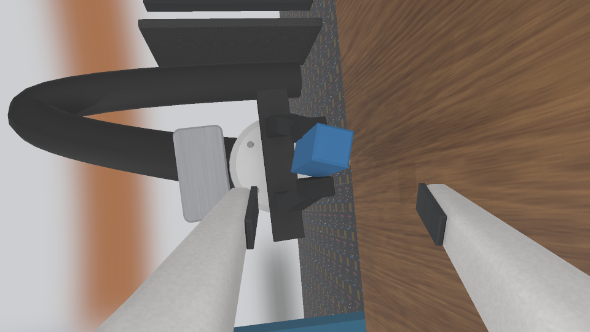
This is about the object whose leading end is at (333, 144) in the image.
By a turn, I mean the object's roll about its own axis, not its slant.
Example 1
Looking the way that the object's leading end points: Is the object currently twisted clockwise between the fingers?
no
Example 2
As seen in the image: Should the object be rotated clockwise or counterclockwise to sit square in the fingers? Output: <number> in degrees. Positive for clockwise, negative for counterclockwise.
-18
